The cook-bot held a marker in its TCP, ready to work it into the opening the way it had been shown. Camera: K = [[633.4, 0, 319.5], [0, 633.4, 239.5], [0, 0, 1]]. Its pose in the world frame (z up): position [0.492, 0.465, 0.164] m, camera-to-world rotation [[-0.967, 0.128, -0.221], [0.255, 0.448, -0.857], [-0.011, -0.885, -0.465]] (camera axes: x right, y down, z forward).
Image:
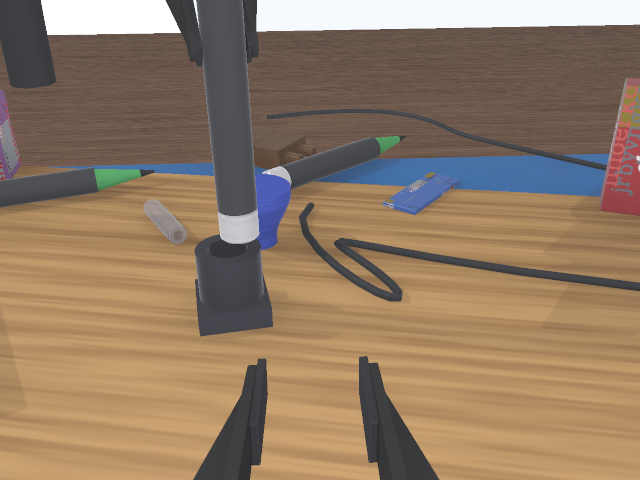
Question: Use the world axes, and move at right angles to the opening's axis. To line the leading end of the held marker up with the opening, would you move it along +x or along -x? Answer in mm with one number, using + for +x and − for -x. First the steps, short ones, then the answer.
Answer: Move right ≈ -5.6 mm, along [-1.00, 0.10, 0.00]
Move to the far side ≈ 0.7 mm, along [-0.10, -1.00, 0.00]
x: -5.6 × -1.0 + 0.7 × -0.1 = 5.5 mm
Answer: 5.5
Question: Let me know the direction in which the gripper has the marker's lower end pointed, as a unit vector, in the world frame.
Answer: [-0.01, 0.02, -1.00]
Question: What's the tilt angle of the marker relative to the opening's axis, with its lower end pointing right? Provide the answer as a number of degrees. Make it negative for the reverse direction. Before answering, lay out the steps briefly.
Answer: Lower end at (240, 236)
50 mm back along its center line: (230, 123)
If it were straight, that would be at (231, 123)
The difference has a component of 0.9 px left
At about 2.55 px/mm, that's 0.9 / 2.55 = 0.4 mm
Its upper end leans asin(0.4 / 50) = 0° that way
Answer: 0
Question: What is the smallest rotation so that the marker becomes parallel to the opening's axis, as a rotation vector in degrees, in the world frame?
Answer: [-1, 0, 0]
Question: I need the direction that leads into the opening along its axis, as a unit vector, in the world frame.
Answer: [0.00, 0.00, -1.00]
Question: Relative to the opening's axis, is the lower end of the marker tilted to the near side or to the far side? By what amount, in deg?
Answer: 1° to the near side
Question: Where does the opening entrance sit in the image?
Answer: (227, 248)
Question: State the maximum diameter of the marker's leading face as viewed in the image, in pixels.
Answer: 34
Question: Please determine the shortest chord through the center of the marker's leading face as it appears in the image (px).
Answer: 15
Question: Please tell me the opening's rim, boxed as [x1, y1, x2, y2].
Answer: [207, 238, 248, 257]
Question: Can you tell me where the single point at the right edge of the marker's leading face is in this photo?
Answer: (257, 234)
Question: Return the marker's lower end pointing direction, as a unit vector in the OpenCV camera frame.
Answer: [0.02, 0.89, 0.45]
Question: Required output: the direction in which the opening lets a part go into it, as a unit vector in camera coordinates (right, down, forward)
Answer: [0.01, 0.89, 0.47]
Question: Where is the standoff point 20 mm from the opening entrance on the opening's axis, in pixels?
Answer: (224, 206)
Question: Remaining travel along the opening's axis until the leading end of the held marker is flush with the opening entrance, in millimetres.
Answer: 5.5 mm
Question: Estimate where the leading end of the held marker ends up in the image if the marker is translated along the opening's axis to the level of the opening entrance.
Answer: (240, 247)
